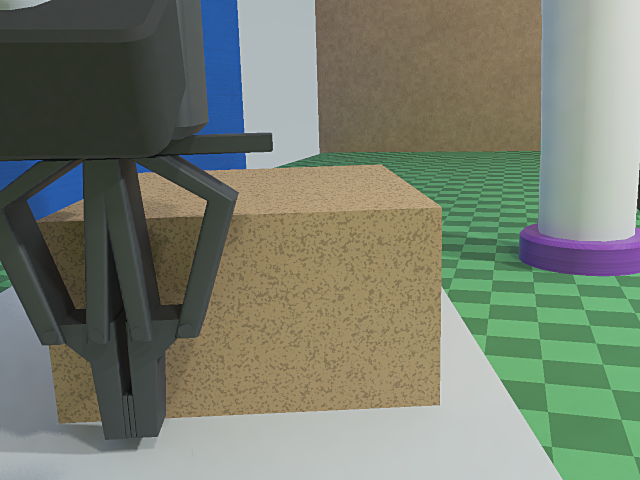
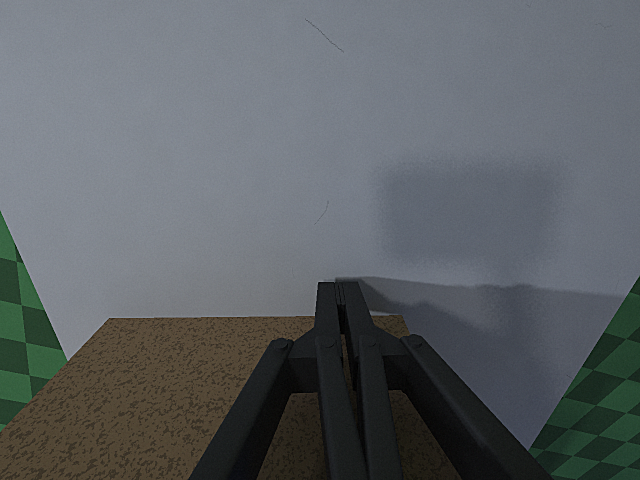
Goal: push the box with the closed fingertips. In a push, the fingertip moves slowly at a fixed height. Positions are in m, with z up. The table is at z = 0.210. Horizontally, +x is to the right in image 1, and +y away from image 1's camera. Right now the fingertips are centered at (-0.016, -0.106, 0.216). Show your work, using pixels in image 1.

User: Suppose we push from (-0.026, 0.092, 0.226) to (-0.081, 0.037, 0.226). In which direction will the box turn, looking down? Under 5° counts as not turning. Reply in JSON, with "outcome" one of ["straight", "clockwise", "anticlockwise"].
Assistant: Center of mass: (257, 264)
Path: (205, 263) to (92, 289)
Looking along the push, its line passes 0.102 m right of the center of mass.
Pushing on the right turns it counterclockwise.
Answer: {"outcome": "anticlockwise"}
